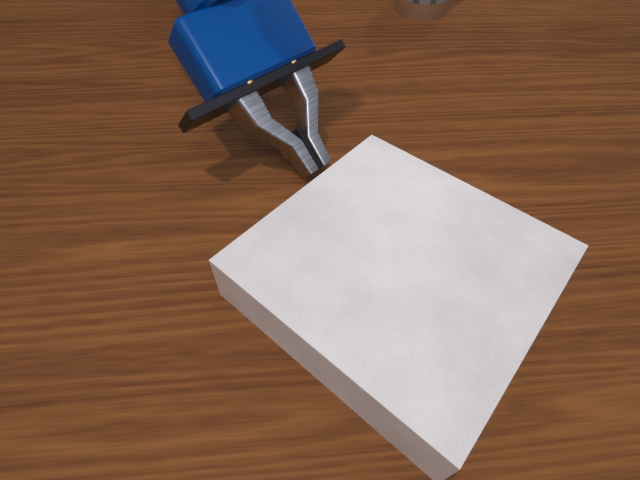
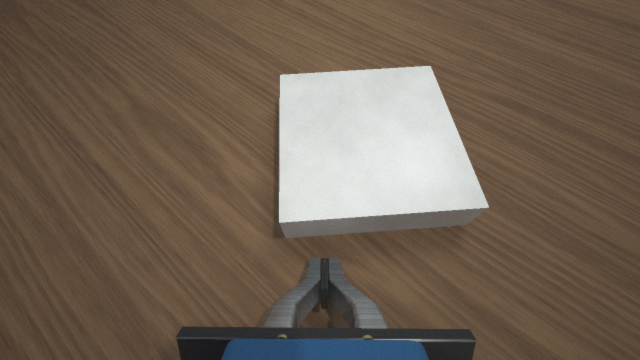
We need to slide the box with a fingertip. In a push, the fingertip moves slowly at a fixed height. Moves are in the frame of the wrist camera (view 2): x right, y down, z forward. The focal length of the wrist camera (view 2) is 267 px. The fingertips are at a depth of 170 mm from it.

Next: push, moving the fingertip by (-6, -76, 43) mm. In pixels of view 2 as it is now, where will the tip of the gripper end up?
(316, 153)

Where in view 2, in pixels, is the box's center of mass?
(365, 143)

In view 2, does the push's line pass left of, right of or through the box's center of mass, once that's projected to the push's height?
Left of it

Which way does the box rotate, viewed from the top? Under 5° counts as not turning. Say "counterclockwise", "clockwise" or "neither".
clockwise
